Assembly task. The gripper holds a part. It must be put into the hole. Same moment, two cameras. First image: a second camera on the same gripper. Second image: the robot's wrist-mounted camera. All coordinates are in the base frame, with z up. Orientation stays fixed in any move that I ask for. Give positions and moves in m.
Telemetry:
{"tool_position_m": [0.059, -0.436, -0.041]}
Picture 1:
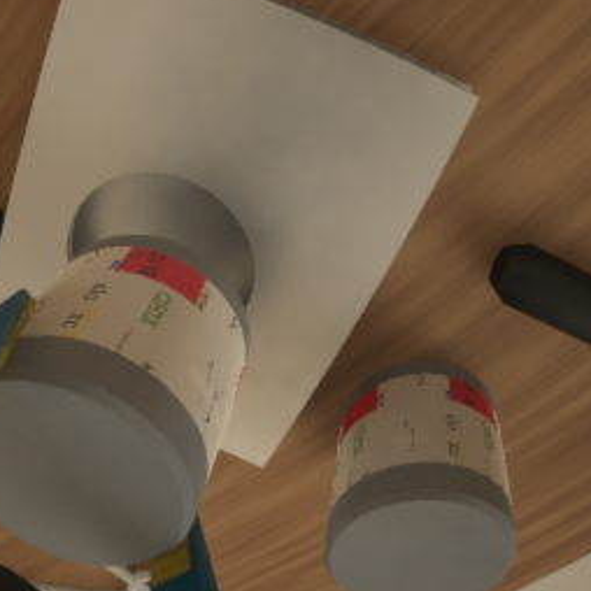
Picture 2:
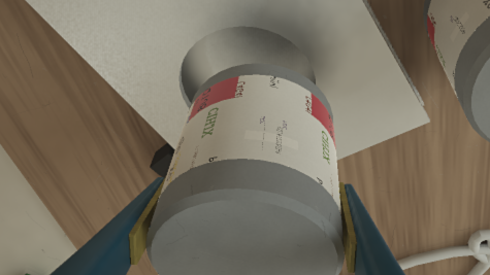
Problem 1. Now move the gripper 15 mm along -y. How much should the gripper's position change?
[0.000, -0.015, 0.000]

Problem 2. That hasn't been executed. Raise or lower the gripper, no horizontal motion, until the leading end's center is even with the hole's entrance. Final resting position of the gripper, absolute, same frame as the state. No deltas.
[0.059, -0.436, -0.065]
